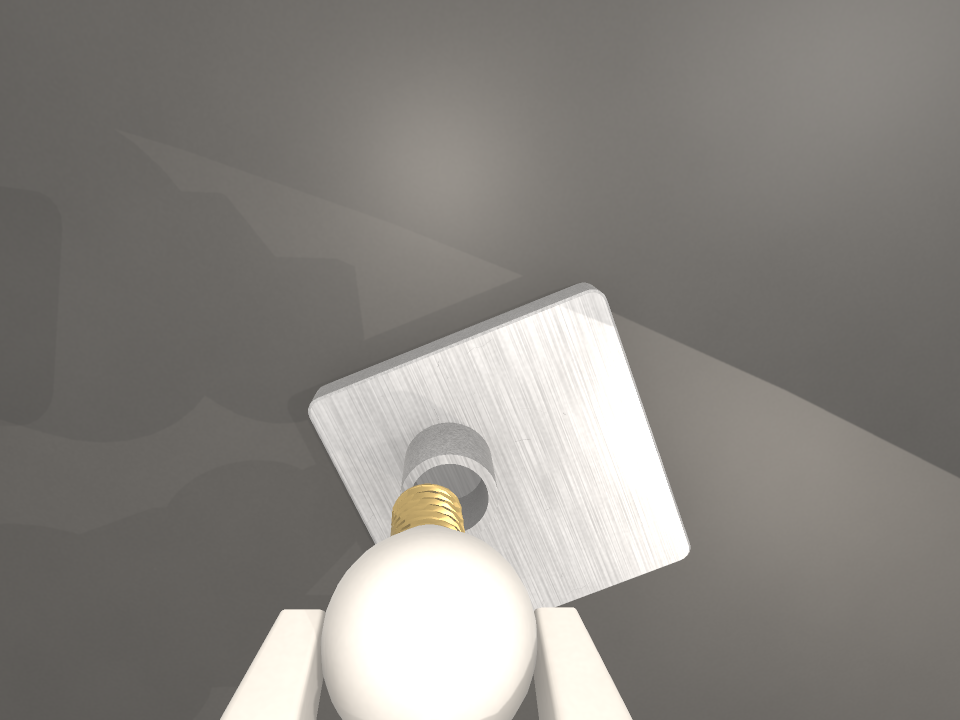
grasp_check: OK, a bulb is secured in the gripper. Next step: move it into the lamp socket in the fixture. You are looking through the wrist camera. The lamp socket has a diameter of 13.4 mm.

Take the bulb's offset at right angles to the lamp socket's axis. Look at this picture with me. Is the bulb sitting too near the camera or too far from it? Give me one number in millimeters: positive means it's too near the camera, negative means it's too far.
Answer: -1.3 mm
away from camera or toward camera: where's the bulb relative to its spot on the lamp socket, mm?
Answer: away from camera, 1.3 mm
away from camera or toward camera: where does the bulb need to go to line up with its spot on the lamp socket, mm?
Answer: toward camera, 1.3 mm
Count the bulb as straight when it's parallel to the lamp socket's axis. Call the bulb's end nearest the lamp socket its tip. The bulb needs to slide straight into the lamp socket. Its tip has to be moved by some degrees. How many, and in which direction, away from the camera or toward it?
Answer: 4 degrees, away from the camera.
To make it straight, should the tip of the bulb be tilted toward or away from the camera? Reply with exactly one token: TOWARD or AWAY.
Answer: AWAY
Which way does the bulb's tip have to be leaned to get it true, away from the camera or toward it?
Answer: Away
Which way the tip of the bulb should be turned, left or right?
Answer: It should be turned to the right.
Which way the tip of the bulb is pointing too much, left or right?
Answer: It points too much to the left.
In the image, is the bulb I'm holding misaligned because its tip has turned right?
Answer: No
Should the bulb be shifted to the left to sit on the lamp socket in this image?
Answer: No
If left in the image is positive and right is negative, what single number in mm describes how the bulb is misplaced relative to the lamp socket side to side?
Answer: +3.8 mm
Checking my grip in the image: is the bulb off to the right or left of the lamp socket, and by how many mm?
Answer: Left, 3.8 mm
